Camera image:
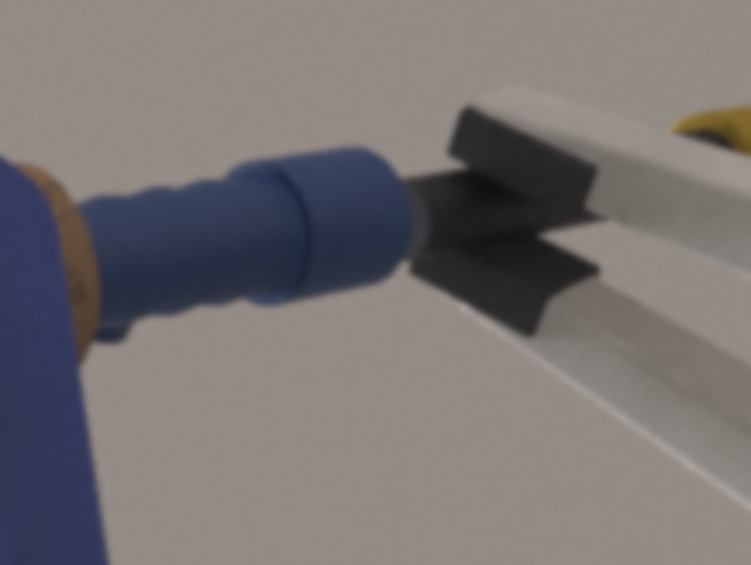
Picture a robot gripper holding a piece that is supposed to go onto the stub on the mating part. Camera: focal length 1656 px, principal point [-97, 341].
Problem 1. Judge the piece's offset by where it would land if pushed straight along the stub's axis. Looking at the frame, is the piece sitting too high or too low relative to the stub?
Too high
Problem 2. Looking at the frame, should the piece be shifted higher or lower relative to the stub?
Lower
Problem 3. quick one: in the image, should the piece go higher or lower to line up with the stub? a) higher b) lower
b
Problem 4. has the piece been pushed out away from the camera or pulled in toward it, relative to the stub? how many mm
pulled in toward the camera, 5.3 mm
